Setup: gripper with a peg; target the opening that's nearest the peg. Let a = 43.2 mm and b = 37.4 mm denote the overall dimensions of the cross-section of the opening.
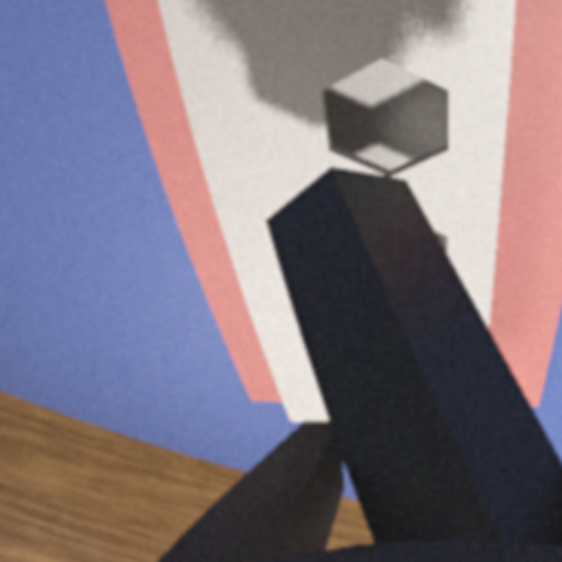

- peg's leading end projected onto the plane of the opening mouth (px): (364, 112)
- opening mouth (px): (386, 121)
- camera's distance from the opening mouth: 19.5 cm

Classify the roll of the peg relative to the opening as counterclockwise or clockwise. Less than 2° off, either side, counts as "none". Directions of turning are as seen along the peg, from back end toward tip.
none
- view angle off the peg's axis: 46°
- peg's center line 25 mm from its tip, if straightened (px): (327, 310)

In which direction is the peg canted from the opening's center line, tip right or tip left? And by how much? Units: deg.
23° left

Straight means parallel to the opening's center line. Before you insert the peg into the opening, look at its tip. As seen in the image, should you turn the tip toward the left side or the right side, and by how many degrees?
The right side, 23 degrees
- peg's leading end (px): (341, 229)

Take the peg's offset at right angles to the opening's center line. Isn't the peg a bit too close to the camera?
Yes
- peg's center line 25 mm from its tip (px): (374, 306)
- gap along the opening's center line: 51 mm
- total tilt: 23°
